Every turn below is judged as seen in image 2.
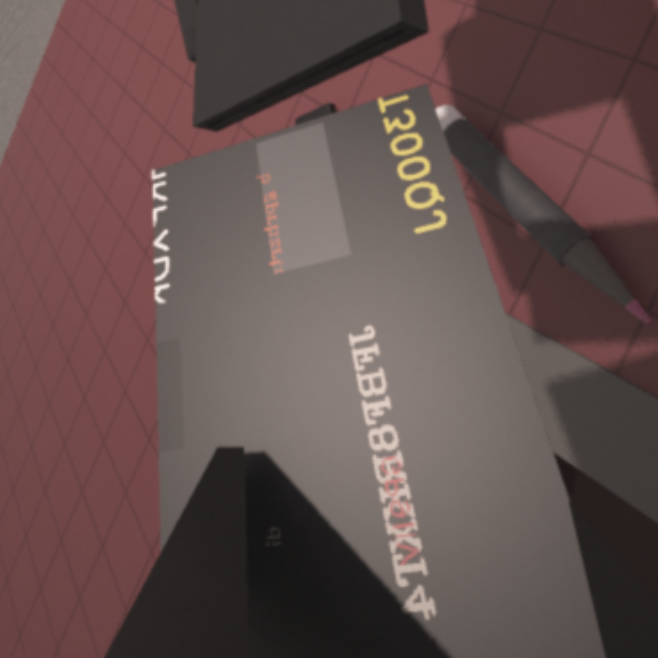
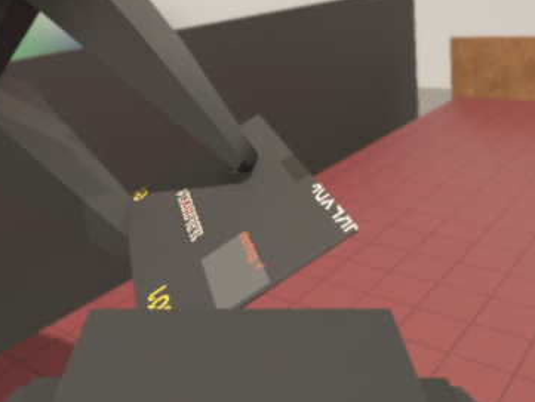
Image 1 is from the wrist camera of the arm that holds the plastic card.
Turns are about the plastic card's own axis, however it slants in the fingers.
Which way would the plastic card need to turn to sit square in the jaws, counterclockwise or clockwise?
counterclockwise
